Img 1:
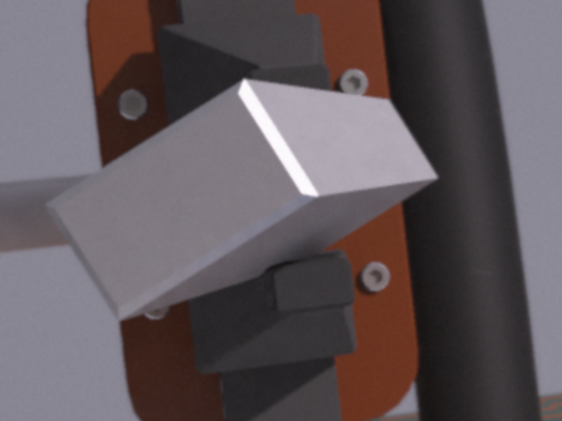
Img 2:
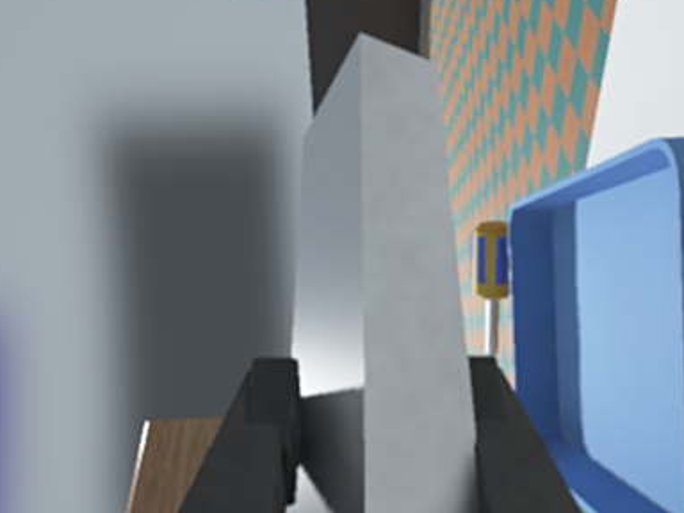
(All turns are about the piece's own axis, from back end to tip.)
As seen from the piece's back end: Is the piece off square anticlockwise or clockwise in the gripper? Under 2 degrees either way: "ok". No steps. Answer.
clockwise
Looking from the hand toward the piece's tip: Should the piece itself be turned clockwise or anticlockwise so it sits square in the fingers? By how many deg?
anticlockwise, 26 degrees
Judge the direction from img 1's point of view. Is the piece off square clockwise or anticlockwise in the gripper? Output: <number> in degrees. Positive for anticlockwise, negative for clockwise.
+26
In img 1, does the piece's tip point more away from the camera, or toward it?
toward
